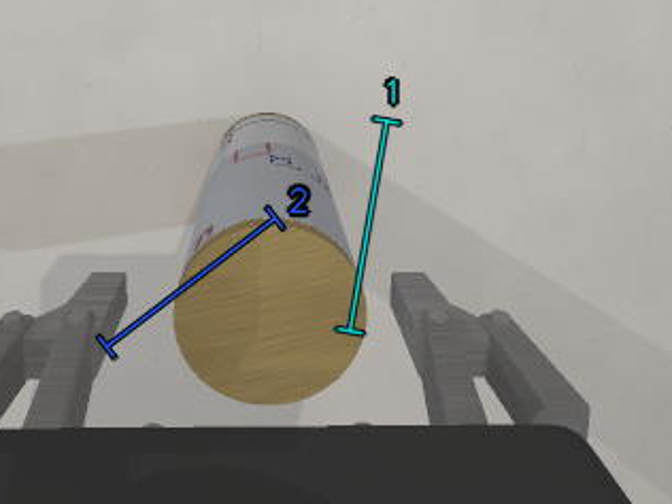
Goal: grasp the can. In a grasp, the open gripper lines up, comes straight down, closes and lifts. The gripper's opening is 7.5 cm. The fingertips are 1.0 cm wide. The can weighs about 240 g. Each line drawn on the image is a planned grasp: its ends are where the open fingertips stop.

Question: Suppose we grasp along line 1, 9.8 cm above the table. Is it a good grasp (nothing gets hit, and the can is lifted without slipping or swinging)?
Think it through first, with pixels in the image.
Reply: Open fingertips: (350, 331) and (386, 121)
Way in: clear.
The fingers overlap it by 3.5 cm from their tips.
They only catch its edge, so the first finger pushes it aside.
Answer: No
